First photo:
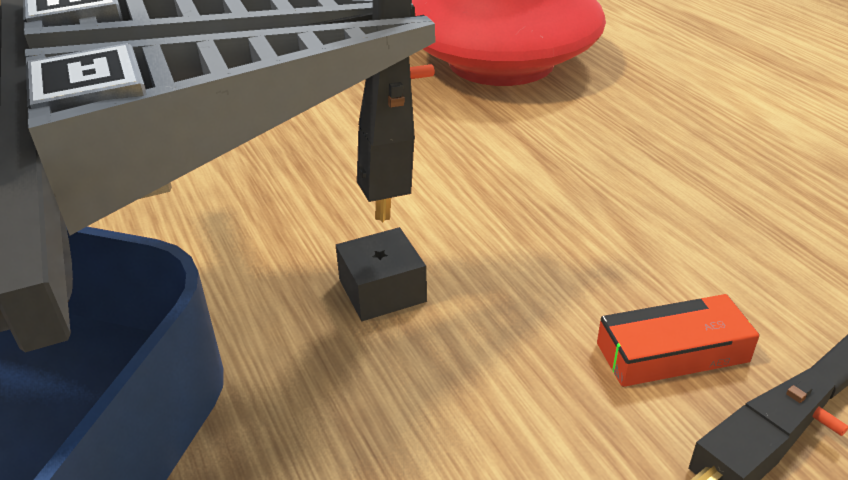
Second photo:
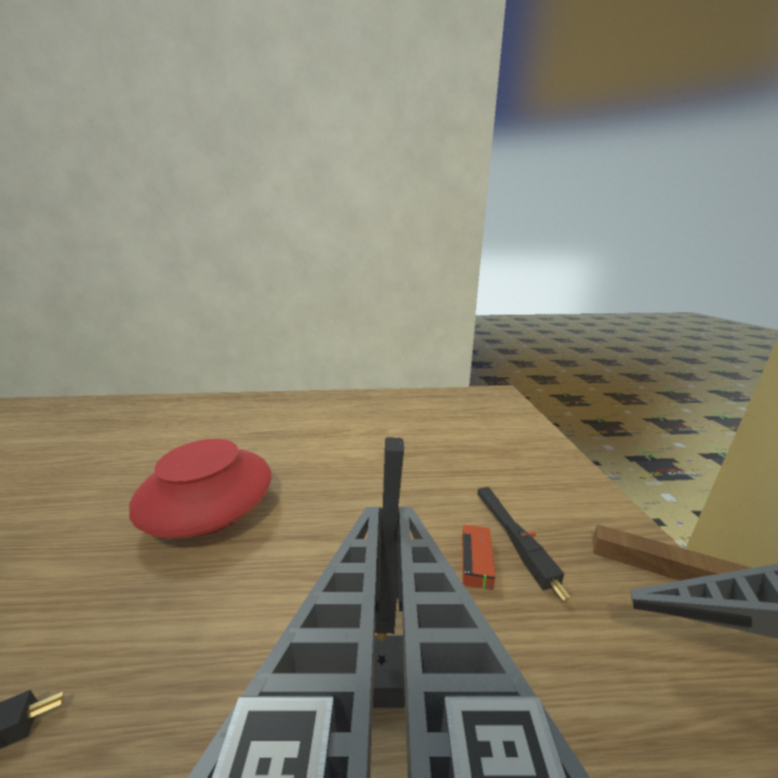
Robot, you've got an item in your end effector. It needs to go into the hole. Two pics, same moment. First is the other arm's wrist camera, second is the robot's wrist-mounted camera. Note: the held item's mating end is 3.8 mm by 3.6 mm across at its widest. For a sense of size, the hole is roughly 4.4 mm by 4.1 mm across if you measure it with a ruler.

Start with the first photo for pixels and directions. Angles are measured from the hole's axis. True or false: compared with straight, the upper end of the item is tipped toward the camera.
True
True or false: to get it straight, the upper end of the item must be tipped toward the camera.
False
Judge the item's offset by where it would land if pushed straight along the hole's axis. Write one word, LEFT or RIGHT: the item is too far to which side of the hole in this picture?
RIGHT
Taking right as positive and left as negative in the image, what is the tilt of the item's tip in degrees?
-5°
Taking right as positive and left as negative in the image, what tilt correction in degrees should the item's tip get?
5°
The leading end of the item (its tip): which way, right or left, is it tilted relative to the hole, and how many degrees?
Left, 5°
